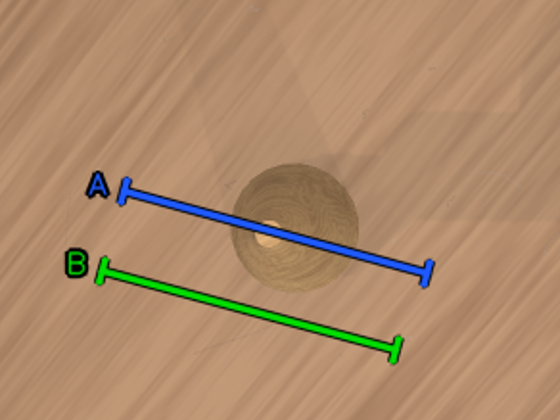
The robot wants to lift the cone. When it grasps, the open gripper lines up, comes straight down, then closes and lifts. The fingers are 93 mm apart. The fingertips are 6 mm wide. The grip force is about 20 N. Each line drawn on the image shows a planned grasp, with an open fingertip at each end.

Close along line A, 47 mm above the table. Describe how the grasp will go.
It's held firmly, and lifts cleanly.
